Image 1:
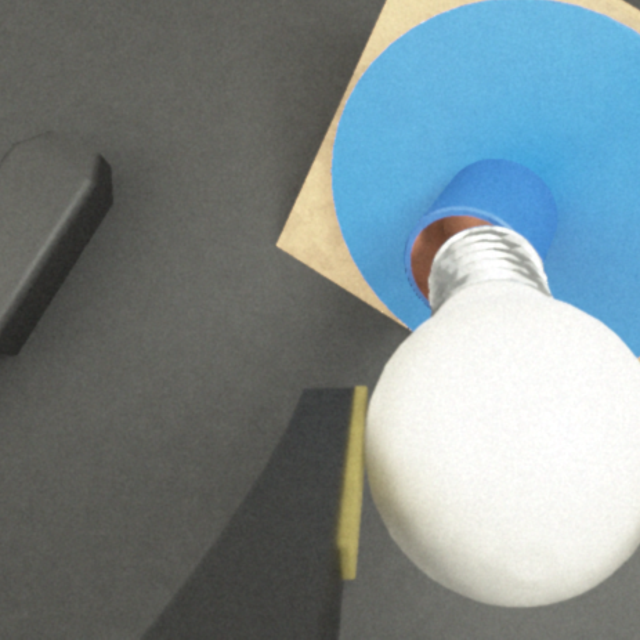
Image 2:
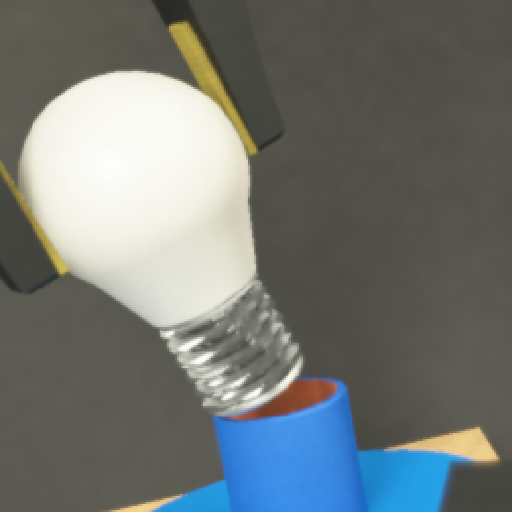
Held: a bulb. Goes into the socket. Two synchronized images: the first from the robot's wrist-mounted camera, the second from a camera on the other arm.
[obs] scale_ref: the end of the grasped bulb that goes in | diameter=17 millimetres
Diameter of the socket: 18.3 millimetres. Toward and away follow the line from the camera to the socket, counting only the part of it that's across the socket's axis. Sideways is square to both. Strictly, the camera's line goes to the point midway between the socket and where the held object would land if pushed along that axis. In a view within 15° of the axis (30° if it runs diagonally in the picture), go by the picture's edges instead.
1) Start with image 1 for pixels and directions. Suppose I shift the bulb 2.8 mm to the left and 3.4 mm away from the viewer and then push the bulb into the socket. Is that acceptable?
Not yet. Swing the bulb's back end 17° to the left and 8° away from the viewer, pivoting on its leading end. Then make that move, and guide it straight in.
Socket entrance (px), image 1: [466, 269]
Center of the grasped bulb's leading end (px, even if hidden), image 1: [485, 274]
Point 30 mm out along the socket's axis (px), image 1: [398, 384]
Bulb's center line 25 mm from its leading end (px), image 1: [502, 377]
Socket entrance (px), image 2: [279, 398]
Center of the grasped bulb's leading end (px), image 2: [257, 385]
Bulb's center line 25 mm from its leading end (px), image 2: [176, 248]
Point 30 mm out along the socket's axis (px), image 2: [242, 212]
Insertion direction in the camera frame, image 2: [0.15, 0.98, 0.16]
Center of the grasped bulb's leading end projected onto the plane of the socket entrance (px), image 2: [262, 408]
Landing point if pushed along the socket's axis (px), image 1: [492, 262]
